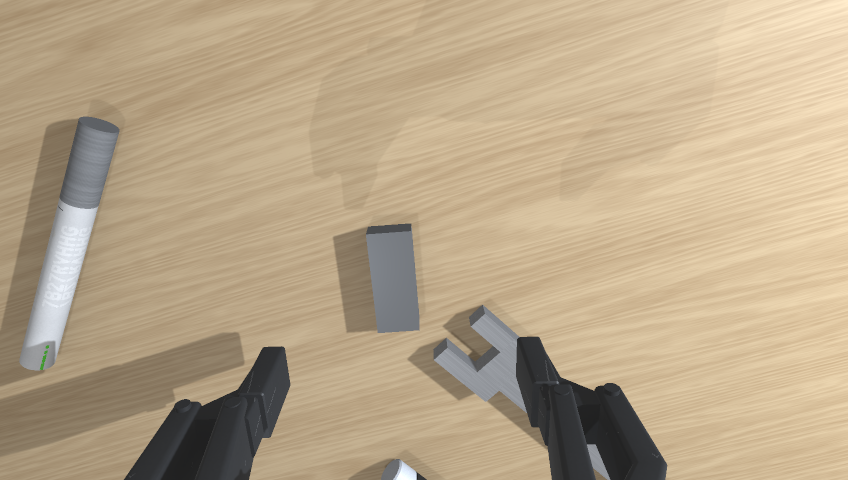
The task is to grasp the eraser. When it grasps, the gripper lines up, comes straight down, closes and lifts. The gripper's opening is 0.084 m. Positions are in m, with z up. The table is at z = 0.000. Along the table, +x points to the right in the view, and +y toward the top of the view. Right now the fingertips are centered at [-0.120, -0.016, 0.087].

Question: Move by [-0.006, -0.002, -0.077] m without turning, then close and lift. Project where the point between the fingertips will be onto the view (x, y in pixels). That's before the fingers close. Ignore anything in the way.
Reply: [394, 279]

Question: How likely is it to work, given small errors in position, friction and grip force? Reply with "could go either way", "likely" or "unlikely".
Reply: could go either way

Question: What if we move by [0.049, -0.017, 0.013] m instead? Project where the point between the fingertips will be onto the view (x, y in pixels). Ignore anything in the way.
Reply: [539, 423]

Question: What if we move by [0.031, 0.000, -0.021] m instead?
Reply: [480, 332]

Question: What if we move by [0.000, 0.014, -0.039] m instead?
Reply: [404, 282]

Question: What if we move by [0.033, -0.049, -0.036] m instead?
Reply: [476, 406]

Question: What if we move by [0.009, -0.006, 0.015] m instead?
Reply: [427, 401]
